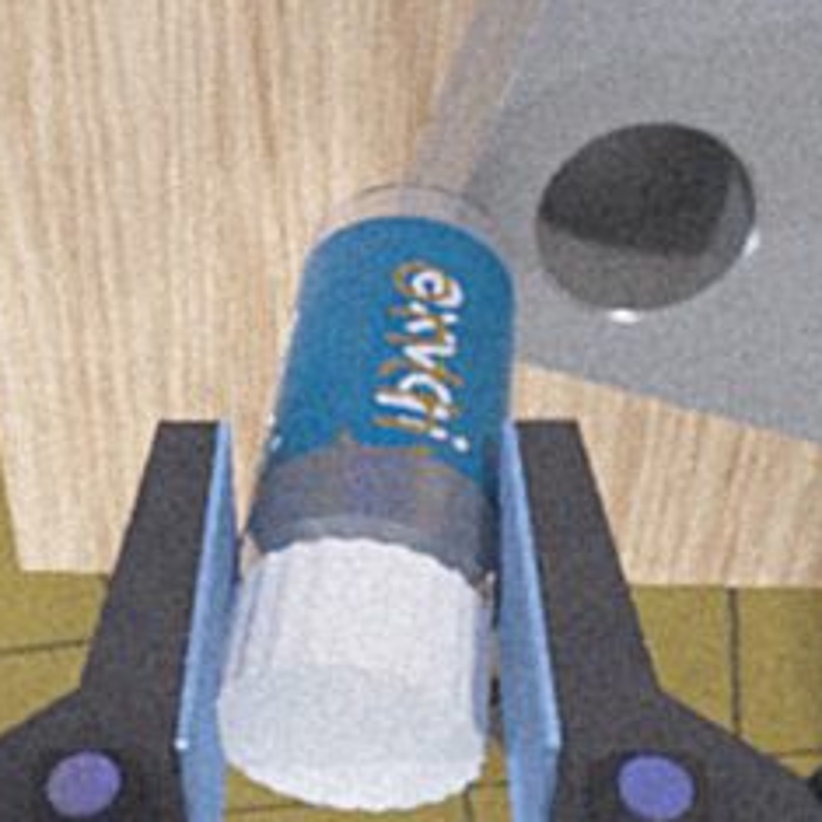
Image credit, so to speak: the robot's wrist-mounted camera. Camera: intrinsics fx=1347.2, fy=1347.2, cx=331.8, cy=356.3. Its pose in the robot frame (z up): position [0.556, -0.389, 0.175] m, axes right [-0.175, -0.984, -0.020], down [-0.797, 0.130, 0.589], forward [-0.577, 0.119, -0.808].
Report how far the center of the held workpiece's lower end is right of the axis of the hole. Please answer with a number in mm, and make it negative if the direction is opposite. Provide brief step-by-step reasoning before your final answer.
Leading end at (412, 257), hole at (645, 225)
Gap along the axis ≈ 8.1 mm
Pushed straight in, it lands at (410, 222)
Its miss has a component of 230.6 px left
Scale that way ≈ 8.41 px/mm
Offset = 230.6 / 8.41 = 27.4 mm
Final answer: -27.4
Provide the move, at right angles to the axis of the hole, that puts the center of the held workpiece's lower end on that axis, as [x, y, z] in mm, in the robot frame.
[-5.1, -27.9, 0.0]
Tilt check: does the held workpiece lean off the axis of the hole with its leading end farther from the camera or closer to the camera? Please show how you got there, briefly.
Leading end at (412, 257)
50 mm back along its center line: (362, 617)
If it were straight, that would be at (428, 566)
The difference has a component of 47.1 px farther from the camera
At about 8.22 px/mm, that's 47.1 / 8.22 = 5.7 mm
Its rear end leans asin(5.7 / 50) = 7° that way, so its leading end points closer to the camera
Final answer: closer
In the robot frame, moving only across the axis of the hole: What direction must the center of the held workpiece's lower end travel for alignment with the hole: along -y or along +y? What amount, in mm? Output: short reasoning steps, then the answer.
Move right ≈ 27.4 mm, along [0.07, -1.00, 0.00]
Move farther from the camera ≈ 7.1 mm, along [-1.00, -0.07, 0.00]
y: 27.4 × -1.0 + 7.1 × -0.07 = -27.9 mm
Final answer: 27.9 mm -y
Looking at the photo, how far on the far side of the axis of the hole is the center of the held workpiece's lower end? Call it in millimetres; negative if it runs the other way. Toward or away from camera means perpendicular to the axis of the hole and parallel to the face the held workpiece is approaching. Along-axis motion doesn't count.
-7.1
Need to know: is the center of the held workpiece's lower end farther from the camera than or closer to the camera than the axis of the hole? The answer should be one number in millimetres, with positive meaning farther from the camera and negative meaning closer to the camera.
-7.1
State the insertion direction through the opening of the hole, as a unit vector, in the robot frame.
[0.00, 0.00, -1.00]
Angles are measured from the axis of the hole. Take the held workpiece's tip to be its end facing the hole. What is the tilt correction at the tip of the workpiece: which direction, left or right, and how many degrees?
Left, 8°
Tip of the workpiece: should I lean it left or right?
Left.
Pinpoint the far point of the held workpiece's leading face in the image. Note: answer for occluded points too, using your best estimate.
(431, 322)
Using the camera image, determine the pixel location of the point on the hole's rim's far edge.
(657, 313)
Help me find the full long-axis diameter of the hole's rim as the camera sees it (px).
225
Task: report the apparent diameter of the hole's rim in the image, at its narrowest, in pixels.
183
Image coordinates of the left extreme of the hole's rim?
(537, 247)
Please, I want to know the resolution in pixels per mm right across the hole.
8.5
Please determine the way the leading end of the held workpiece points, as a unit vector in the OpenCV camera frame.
[0.13, -0.70, 0.71]
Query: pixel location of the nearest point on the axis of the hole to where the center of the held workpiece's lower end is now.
(657, 261)
